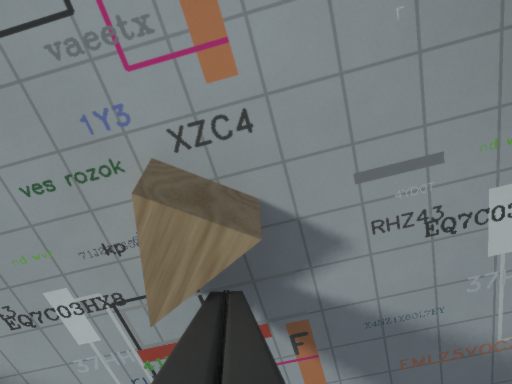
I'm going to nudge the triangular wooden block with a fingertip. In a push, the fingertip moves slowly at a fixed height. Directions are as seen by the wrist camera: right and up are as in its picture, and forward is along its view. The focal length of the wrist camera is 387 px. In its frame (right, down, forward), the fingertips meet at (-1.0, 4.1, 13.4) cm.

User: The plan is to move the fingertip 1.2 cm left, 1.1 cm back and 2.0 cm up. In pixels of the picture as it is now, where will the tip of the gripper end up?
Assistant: (188, 256)

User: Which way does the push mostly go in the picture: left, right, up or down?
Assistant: up

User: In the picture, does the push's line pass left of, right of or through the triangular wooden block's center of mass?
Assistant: Left of it

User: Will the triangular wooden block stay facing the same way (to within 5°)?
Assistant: No.

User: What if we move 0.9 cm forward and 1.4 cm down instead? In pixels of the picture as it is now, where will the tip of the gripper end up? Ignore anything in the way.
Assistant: (229, 339)

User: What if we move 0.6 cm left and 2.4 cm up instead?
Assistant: (211, 240)

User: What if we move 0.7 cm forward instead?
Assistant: (229, 303)

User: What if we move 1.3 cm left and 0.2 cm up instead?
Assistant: (189, 302)
